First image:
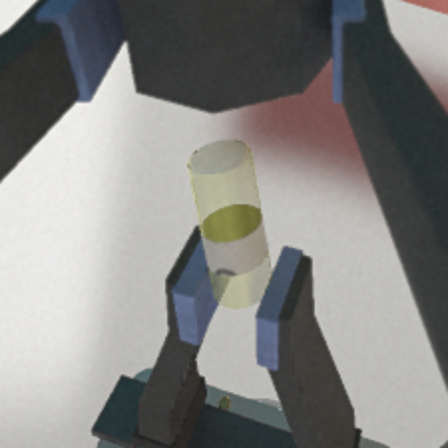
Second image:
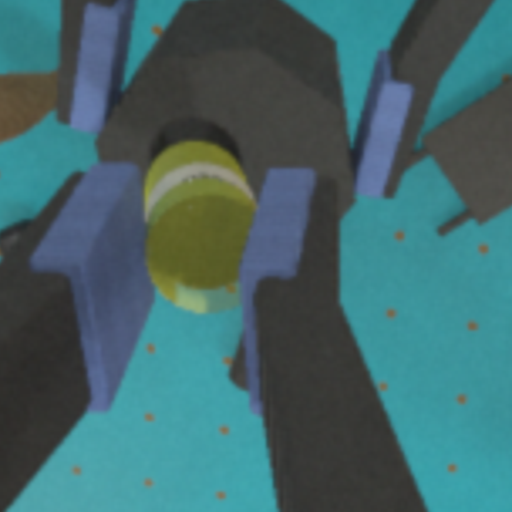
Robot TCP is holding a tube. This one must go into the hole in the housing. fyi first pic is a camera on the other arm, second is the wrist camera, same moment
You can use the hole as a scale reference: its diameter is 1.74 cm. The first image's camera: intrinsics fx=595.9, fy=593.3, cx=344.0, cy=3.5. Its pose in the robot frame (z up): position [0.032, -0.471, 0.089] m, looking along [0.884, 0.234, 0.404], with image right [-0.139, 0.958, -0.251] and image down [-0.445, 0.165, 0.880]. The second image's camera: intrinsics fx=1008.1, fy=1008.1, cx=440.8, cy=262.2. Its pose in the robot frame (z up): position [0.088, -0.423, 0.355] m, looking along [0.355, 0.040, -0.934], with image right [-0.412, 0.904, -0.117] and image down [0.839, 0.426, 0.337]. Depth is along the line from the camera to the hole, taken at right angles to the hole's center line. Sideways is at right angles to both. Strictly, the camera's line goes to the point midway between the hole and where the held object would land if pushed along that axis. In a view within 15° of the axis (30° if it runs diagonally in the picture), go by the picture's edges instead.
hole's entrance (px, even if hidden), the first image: (206, 52)
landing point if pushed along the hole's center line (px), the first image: (208, 65)
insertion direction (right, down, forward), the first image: [0.00, -0.89, -0.45]
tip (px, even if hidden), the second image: (195, 188)
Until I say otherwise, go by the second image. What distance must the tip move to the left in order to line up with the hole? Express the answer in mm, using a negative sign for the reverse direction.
1.2
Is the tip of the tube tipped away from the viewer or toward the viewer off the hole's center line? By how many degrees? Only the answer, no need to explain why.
away, 11.4 degrees
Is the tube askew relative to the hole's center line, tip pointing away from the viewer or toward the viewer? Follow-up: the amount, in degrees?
away, 11.4 degrees
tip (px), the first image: (219, 153)
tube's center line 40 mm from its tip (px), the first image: (242, 281)
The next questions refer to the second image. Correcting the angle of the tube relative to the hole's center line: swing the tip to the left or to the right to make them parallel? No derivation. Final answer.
right
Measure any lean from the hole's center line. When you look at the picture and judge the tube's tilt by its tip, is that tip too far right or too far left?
The tip is too far left.
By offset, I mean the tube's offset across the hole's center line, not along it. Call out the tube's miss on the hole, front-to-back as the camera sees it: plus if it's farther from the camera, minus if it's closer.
-5.9 mm
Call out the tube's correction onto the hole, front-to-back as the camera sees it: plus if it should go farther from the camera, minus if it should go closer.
+5.9 mm
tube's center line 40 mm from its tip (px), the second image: (209, 251)
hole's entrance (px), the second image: (196, 161)
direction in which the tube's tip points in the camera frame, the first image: [-0.11, -0.96, -0.27]
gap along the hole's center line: 27.3 mm
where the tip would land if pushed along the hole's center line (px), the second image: (210, 136)
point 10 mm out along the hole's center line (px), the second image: (190, 180)
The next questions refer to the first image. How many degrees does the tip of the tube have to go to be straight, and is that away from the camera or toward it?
12.3°, toward the camera
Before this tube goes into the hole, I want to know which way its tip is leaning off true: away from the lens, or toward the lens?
Away from the lens
